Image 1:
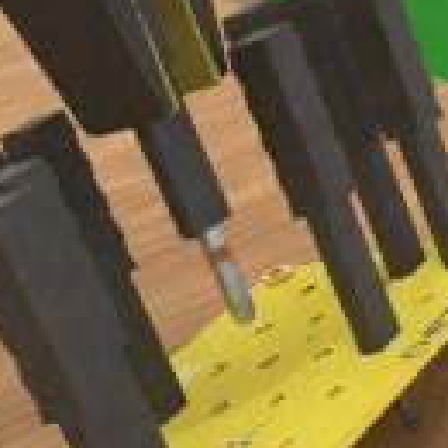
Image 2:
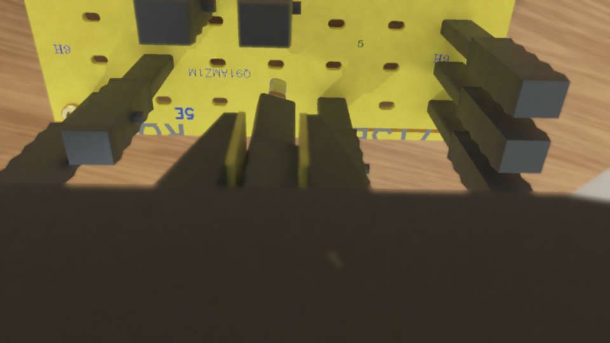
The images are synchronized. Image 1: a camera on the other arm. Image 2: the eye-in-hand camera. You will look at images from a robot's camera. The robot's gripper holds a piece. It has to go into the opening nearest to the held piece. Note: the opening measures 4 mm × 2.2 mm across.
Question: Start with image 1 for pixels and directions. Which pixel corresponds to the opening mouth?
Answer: (276, 399)
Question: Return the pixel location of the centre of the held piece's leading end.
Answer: (248, 322)
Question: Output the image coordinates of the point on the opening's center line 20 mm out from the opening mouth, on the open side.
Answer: (219, 269)
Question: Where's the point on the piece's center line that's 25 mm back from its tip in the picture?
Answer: (174, 152)
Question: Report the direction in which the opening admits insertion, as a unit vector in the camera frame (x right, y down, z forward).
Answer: [0.36, 0.85, 0.38]
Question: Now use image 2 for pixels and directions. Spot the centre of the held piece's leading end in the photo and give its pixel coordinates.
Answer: (278, 81)
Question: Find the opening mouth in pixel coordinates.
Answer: (275, 64)
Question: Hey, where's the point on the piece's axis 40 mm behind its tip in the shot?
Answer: (269, 170)
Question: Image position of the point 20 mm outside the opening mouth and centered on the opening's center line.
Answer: (272, 94)
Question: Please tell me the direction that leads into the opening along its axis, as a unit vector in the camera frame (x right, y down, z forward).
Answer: [-0.02, -0.50, 0.86]
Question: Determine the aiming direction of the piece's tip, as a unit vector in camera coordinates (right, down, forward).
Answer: [-0.02, -0.50, 0.86]
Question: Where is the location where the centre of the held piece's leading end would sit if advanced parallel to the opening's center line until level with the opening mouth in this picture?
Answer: (279, 64)
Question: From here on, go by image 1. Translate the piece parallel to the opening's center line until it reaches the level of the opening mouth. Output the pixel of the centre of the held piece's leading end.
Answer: (280, 395)
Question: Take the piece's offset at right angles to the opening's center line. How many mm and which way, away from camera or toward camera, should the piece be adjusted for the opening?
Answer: 1 mm toward the camera.
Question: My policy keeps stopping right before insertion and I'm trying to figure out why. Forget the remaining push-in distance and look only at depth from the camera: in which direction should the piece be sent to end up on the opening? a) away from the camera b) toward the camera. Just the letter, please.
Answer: b
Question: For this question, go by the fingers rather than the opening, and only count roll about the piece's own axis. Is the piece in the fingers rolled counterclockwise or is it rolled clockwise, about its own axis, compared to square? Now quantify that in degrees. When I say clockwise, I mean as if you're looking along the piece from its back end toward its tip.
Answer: clockwise, 15°
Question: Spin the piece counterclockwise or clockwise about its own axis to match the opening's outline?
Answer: counterclockwise
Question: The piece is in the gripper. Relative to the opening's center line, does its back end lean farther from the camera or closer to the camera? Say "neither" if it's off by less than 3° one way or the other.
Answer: neither
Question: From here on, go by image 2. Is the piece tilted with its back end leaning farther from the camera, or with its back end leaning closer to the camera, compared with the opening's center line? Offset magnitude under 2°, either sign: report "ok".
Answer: ok
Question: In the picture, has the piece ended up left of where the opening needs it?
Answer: No
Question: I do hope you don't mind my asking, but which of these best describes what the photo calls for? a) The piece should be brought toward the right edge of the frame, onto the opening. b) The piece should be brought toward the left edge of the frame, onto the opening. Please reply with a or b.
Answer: b
